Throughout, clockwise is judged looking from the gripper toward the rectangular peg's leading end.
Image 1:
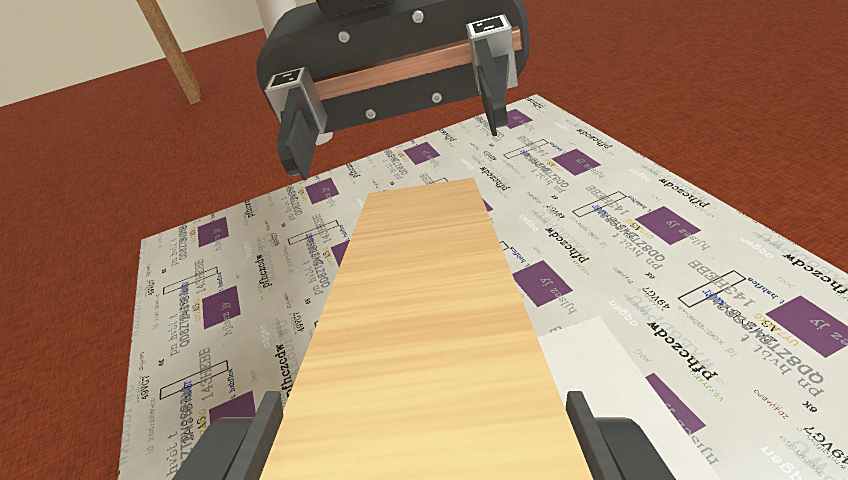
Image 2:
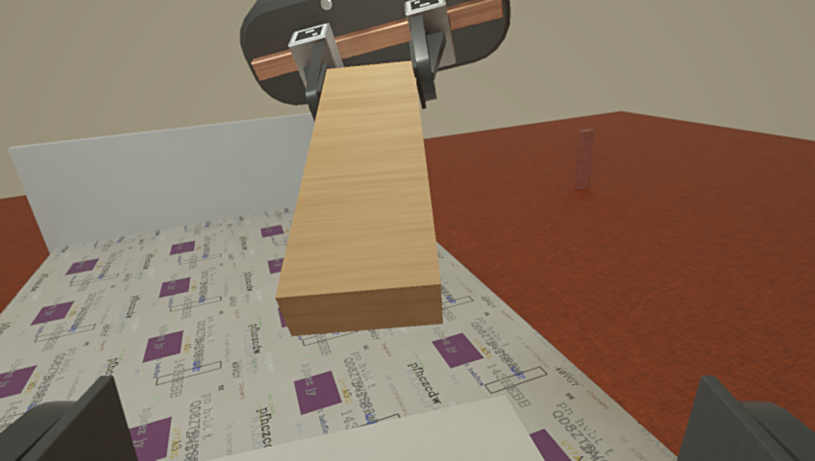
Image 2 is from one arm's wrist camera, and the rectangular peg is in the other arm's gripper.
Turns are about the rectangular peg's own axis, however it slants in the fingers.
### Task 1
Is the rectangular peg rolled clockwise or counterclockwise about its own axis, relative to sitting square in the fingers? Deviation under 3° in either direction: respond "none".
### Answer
counterclockwise
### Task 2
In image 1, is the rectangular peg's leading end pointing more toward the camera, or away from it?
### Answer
away
